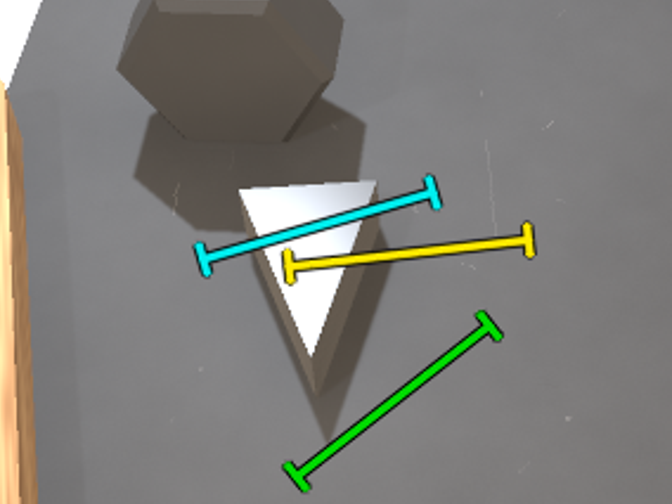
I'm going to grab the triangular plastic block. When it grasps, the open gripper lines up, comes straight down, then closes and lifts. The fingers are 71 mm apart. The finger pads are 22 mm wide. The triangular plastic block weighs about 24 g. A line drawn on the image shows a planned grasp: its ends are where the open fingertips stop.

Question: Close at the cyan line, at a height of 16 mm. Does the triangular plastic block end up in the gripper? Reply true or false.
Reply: true
